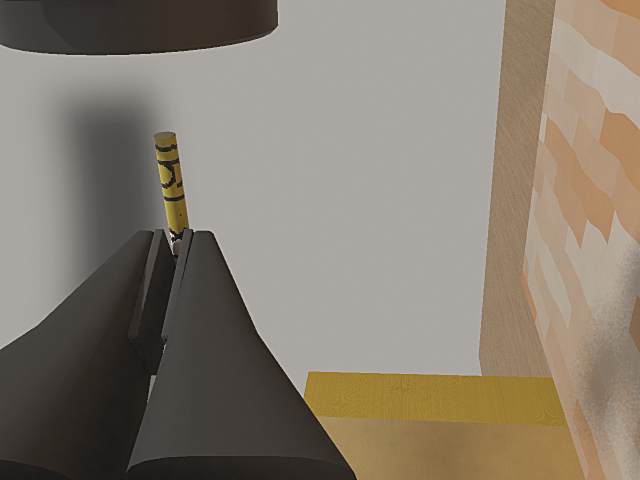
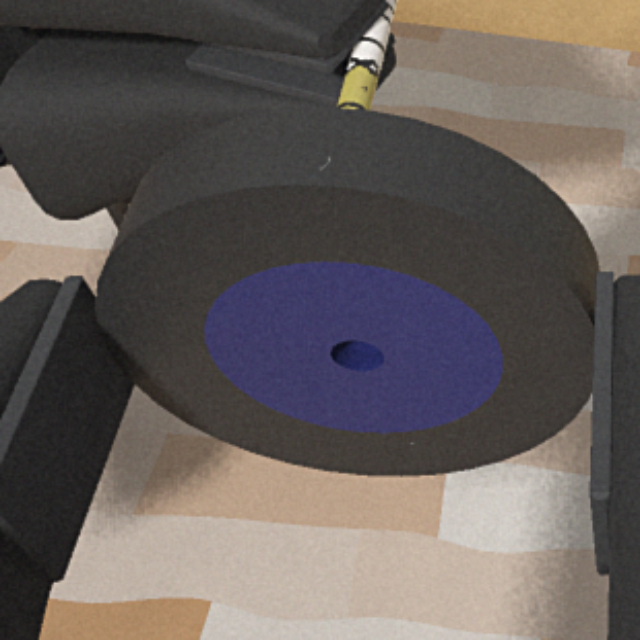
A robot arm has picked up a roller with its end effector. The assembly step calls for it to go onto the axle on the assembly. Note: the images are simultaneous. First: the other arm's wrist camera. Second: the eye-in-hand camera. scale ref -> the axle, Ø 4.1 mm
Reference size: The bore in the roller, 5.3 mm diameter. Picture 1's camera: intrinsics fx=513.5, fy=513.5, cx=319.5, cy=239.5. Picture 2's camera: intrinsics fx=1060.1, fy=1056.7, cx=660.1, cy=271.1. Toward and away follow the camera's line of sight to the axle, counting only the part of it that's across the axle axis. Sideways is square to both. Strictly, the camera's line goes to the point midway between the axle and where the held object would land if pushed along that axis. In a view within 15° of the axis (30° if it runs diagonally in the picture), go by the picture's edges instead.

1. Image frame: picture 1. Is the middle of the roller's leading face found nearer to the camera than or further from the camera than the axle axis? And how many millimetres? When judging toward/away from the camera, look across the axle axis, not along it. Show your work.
Picture 1: leading end at [144, 30], axle at [164, 135]
Picture 2: leading end at [374, 275], axle at [334, 184]
Let g be the gap along the axis, d the offset away from picture 1's camera, and s the offset to the right in picture 1
s ≈ -0.6 mm
In picture 1 it looks 19.1 mm out along the axis: 0.95 g + 0.31 d = 19.1
In picture 2 it looks 6.3 mm across the axis (right is positive): 0.77 d + 0.64 s = 6.3
Solving: g = 17.3 mm, d = 8.7 mm
Answer: 8.7 mm further

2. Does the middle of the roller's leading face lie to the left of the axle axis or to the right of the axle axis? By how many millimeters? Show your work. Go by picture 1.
Leading end at [144, 30], axle at [164, 135]
Gap along the axis ≈ 17.2 mm
Pushed straight on, it lands at [159, 121]
Its miss has a component of 3.0 px to the left
Scale that way ≈ 5.34 px/mm
Offset = 3.0 / 5.34 = 0.6 mm
Answer: 0.6 mm left
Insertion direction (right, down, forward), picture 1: [0.00, 0.86, 0.51]
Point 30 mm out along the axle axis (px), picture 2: [281, 391]
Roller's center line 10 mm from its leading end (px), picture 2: [358, 350]
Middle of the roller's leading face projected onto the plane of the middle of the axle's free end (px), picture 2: [397, 165]

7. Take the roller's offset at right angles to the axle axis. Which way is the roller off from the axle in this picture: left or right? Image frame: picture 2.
right

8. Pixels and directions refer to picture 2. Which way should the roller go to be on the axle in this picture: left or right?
left
